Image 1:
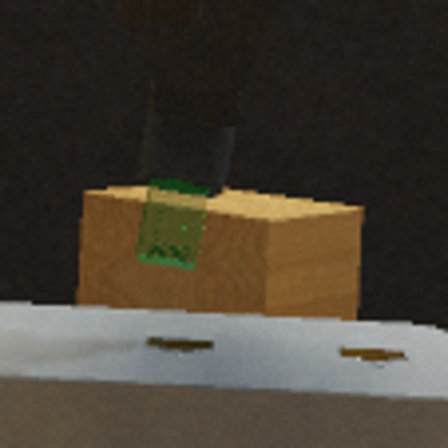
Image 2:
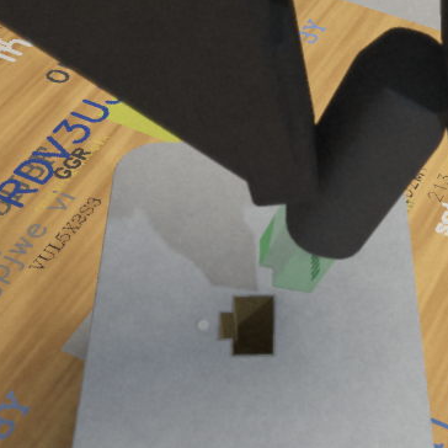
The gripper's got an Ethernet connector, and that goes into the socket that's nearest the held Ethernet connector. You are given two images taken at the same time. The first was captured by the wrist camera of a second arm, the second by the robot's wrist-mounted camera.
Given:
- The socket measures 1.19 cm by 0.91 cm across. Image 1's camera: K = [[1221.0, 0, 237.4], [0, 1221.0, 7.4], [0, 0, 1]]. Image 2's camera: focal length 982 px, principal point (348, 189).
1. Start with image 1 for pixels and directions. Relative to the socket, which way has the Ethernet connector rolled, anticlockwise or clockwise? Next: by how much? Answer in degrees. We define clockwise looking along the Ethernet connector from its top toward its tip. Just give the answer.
0°
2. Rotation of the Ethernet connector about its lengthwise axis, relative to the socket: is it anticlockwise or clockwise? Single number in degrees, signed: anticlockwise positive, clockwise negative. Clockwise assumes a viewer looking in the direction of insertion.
0
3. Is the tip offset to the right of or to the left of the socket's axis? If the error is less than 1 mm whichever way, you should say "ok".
left
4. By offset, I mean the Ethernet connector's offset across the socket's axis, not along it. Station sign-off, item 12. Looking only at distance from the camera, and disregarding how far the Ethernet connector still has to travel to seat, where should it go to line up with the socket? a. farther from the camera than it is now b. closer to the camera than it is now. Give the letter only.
b
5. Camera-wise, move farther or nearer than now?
Nearer
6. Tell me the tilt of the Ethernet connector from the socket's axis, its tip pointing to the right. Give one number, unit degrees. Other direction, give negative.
-7
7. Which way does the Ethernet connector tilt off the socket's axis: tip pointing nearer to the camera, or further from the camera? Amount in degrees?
nearer, 20°
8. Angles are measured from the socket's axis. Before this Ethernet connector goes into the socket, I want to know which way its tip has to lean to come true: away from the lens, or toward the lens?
Away from the lens
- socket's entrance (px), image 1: (179, 343)
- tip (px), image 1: (166, 262)
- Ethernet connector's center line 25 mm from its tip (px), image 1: (189, 137)
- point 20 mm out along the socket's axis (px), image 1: (185, 234)
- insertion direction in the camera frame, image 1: [-0.05, 1.00, -0.04]
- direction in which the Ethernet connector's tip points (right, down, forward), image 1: [-0.16, 0.91, -0.38]
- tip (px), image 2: (291, 259)
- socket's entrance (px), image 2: (253, 325)
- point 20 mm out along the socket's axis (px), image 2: (247, 252)
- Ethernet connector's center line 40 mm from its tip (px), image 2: (390, 110)
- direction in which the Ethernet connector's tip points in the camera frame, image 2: [-0.37, 0.54, 0.76]
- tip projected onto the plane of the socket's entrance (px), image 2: (293, 306)
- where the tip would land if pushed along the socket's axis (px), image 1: (162, 334)
